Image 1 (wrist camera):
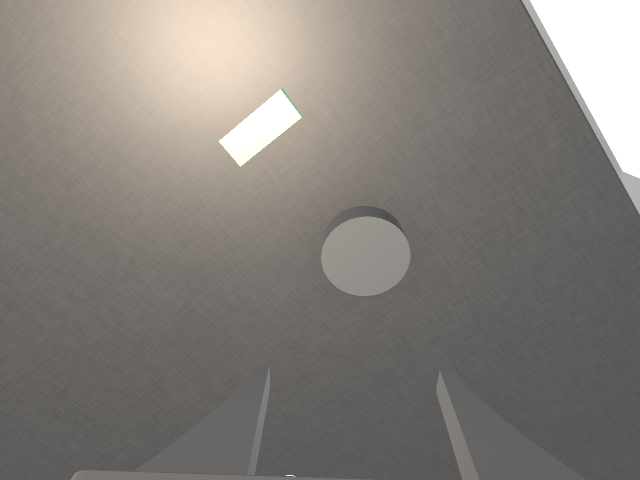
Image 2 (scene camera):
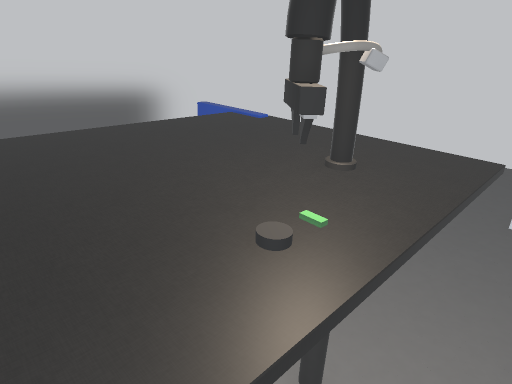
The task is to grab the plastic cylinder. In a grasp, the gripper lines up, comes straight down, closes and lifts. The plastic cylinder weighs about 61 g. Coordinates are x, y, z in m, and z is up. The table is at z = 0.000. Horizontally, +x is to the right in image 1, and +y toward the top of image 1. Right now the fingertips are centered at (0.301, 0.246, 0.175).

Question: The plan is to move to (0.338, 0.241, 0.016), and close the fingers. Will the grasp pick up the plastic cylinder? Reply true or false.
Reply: false
